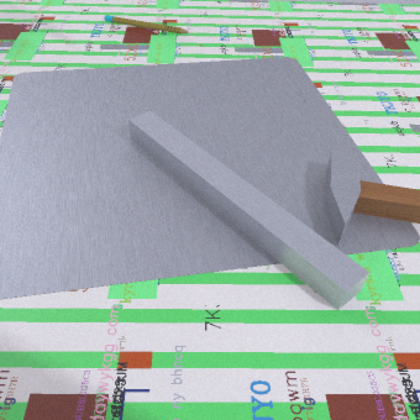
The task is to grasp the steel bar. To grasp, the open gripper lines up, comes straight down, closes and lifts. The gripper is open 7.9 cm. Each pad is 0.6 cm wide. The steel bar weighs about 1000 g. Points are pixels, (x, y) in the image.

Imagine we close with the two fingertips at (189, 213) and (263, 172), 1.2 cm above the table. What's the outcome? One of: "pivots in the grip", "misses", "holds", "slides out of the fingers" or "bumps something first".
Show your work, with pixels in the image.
Way in: clear.
The fingers overlap it by 0.9 cm from their tips.
Width at the pads: 2.4 cm
Once gripped, the pads press on it head-on.
Weight: about 1000 g
Center of mass: (228, 193), 0.1 cm horizontally from the middle of where it's gripped
The pads can hold that.
Answer: holds
